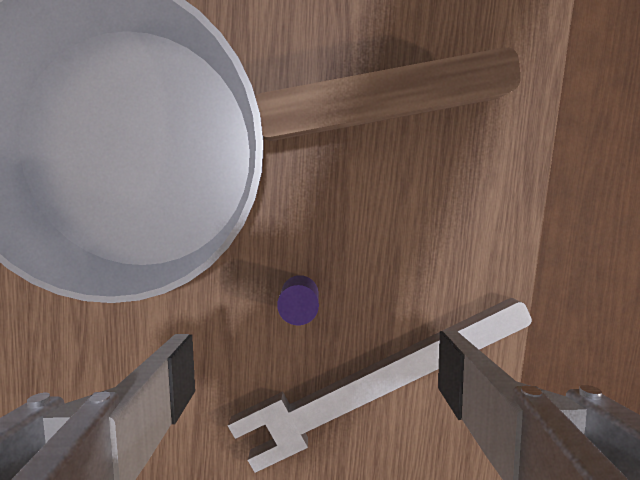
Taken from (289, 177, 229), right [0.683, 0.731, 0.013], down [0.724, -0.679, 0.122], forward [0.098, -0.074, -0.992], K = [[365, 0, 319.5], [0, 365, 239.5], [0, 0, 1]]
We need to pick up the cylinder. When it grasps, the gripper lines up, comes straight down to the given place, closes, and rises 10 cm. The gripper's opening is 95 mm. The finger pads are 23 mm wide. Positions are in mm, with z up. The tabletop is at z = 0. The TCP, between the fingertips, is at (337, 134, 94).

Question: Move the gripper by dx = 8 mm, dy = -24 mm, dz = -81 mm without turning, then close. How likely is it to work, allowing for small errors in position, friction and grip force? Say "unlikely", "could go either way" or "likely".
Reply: unlikely
